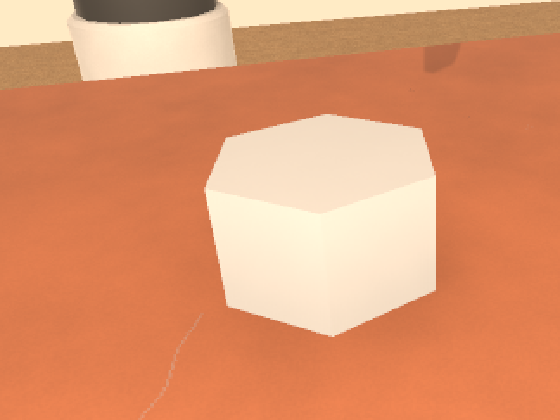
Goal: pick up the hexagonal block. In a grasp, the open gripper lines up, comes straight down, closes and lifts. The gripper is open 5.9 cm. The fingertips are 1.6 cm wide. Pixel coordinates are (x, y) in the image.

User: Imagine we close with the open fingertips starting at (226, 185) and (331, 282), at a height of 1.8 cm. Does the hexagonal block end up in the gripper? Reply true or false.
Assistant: true
